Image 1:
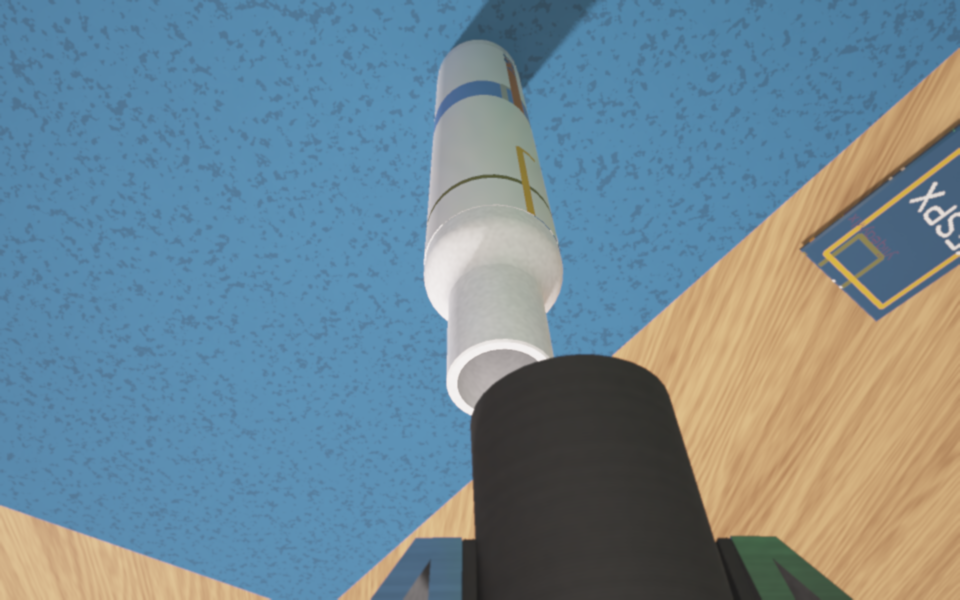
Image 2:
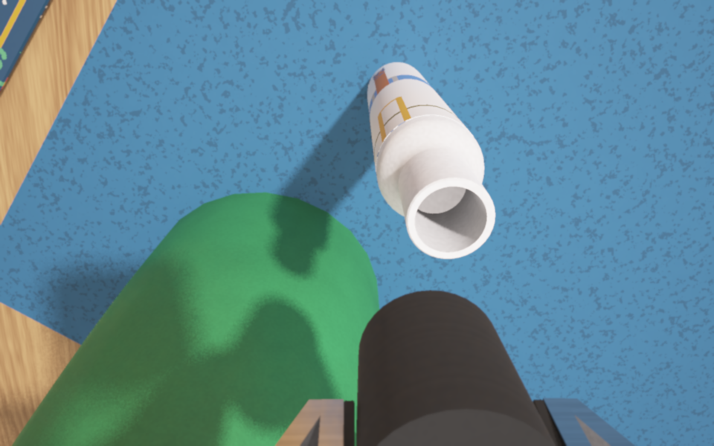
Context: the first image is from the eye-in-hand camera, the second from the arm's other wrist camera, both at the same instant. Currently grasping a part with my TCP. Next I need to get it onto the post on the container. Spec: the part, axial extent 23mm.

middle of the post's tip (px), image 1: (502, 383)
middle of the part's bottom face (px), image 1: (569, 418)
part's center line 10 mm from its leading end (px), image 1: (587, 521)
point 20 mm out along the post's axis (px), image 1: (513, 527)
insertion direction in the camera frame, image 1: [-0.03, -0.58, 0.81]
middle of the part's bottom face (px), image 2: (428, 353)
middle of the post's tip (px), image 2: (450, 220)
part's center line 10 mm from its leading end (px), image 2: (439, 402)
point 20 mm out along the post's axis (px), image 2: (481, 291)
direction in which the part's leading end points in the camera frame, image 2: [0.02, -0.28, 0.96]
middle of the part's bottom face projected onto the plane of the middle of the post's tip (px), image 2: (414, 285)
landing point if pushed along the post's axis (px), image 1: (548, 307)
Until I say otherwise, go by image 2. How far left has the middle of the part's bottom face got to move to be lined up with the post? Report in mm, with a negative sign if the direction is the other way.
-8.1
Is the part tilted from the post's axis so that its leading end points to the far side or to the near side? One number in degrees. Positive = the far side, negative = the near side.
8
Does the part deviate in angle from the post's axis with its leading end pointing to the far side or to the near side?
far side
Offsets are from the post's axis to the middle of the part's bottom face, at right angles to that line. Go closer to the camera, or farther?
Closer.
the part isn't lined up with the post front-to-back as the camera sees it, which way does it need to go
forward, toward the camera
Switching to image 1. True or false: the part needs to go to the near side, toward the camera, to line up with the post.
False
